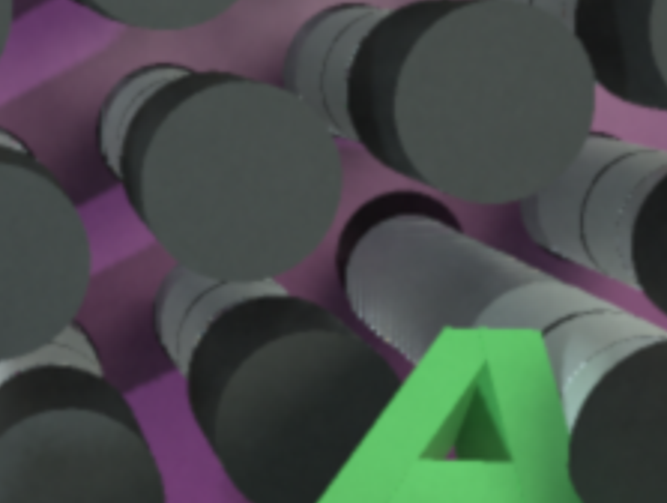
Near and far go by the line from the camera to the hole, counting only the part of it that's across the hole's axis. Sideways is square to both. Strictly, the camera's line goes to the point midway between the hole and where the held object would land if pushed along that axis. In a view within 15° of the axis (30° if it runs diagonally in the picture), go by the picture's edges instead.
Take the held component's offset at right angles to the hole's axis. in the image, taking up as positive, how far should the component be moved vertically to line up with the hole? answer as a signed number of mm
+1.1 mm
